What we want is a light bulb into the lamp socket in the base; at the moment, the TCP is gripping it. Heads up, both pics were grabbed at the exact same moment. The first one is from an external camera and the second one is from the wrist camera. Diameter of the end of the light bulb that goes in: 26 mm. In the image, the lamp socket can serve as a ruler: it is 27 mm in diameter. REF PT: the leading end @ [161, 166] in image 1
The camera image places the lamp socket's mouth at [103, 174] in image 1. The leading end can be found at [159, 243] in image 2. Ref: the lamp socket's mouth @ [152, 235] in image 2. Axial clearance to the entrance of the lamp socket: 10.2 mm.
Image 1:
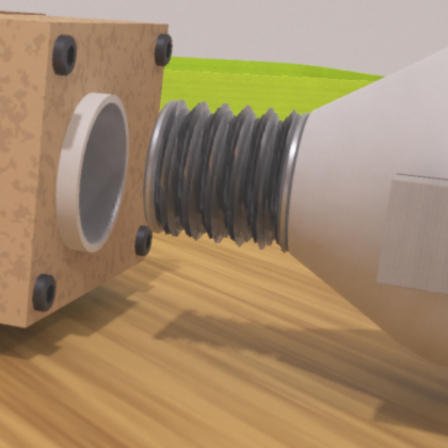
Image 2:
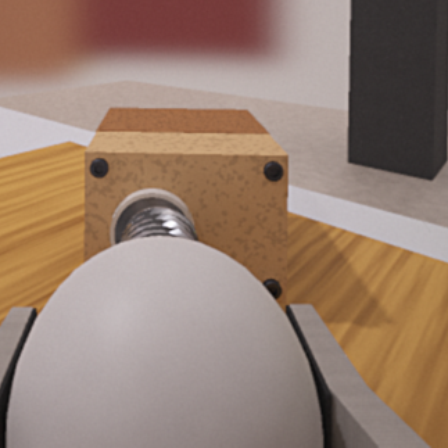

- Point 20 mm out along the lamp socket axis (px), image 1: [208, 187]
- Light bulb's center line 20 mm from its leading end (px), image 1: [269, 179]
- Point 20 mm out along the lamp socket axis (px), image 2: [150, 267]
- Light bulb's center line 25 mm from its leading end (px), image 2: [160, 290]
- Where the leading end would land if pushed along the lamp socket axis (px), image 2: [159, 228]
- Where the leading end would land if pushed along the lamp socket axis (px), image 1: [109, 160]
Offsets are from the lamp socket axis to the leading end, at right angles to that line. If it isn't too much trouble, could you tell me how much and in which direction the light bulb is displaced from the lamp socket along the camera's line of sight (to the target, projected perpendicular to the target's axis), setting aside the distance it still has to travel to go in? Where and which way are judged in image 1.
2 mm away from the camera
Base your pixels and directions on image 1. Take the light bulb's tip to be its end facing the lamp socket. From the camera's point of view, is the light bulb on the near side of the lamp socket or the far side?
The far side.
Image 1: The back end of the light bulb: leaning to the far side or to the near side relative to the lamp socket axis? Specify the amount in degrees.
1° to the far side
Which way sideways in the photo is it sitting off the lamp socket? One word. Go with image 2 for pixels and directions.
right
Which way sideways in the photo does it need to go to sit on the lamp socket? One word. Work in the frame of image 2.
left
